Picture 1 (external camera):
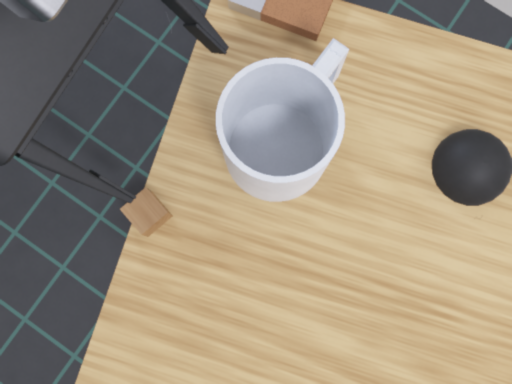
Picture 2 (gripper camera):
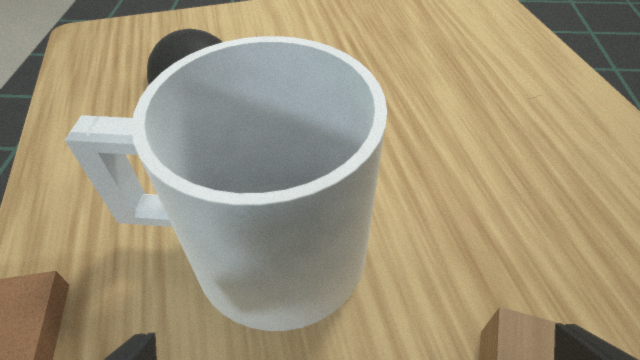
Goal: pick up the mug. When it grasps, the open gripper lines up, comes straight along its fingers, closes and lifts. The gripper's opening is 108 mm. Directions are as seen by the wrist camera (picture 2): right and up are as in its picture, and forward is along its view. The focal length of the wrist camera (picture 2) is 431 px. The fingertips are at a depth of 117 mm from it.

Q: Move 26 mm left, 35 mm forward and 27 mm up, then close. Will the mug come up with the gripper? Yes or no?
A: Yes
